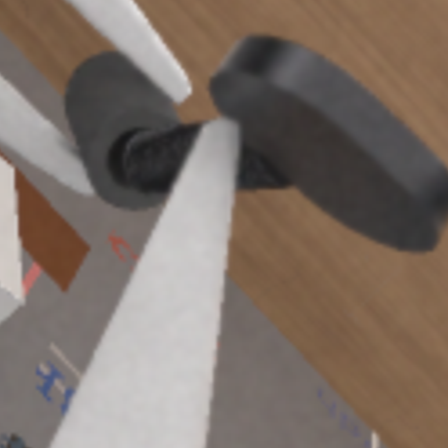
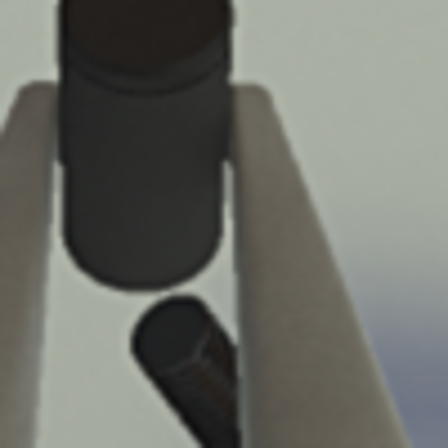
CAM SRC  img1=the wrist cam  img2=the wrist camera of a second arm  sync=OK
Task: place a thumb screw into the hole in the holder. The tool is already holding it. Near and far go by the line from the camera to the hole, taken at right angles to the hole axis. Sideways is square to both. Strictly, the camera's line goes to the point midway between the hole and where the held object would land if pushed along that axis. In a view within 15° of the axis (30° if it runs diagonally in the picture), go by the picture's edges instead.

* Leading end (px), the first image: (152, 161)
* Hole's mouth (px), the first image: (139, 159)
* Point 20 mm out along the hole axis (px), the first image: (165, 218)
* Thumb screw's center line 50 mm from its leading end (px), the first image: (380, 140)
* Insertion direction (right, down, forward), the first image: [-0.27, -0.15, 0.95]
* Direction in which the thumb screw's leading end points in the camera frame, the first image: [-0.53, 0.20, 0.83]
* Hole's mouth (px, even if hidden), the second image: (142, 228)
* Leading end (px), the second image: (168, 330)
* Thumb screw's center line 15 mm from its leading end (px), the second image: (240, 427)
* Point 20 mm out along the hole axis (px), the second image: (140, 373)
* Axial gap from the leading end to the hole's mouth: 10 mm
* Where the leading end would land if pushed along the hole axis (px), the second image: (171, 252)
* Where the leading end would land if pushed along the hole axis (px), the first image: (139, 133)
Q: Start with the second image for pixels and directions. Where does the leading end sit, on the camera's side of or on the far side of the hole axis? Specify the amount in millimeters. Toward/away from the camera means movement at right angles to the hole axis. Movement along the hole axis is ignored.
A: Camera's side, 2 mm
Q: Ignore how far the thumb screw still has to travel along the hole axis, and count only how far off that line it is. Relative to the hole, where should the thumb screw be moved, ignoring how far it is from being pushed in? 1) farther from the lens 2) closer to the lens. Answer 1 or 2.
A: 1
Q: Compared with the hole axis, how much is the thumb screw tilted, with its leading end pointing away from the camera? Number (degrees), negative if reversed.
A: 1
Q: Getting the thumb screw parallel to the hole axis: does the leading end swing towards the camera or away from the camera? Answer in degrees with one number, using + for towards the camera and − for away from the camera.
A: 1
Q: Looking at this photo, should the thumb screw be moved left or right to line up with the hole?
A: It should be moved left.
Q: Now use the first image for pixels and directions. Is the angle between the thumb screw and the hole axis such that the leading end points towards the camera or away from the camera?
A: Away
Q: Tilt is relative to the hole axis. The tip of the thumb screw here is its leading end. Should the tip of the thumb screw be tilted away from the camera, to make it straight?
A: No
